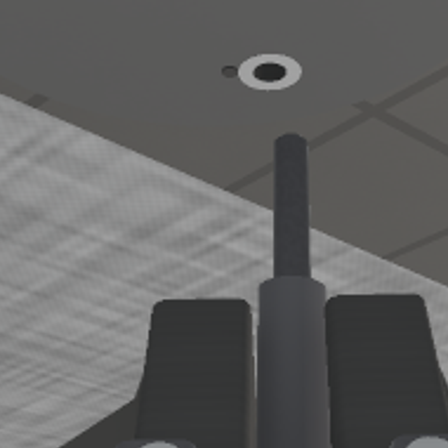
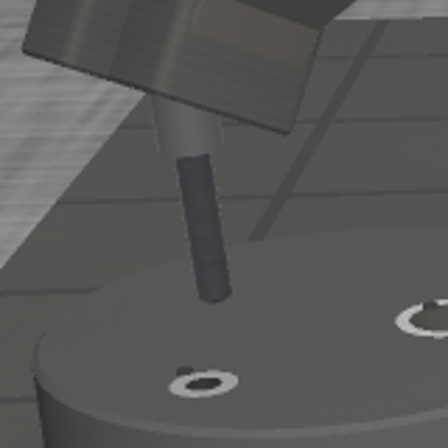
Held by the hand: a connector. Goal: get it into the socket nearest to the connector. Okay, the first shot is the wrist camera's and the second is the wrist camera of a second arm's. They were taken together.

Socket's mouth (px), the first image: [269, 72]
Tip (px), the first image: [290, 139]
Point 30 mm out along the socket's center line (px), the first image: [277, 307]
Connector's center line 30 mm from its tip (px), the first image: [293, 407]
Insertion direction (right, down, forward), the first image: [0.00, -0.77, 0.64]
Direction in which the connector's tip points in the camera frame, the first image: [0.03, -0.79, 0.61]
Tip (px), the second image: [215, 299]
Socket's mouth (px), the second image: [203, 384]
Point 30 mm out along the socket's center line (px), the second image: [172, 135]
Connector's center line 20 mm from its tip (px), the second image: [188, 130]
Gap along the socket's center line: 10.5 mm
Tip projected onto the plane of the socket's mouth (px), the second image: [226, 384]
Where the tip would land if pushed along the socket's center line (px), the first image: [287, 64]
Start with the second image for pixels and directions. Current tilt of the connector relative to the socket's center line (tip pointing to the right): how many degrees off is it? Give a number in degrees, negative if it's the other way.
+2
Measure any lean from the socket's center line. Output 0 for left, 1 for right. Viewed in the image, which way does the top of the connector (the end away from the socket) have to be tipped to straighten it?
1
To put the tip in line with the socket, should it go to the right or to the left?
Left
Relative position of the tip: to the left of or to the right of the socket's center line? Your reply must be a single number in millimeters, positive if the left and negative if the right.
-2.5
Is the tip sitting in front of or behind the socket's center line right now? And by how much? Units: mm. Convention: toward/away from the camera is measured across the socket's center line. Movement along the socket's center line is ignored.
In front, 1.0 mm
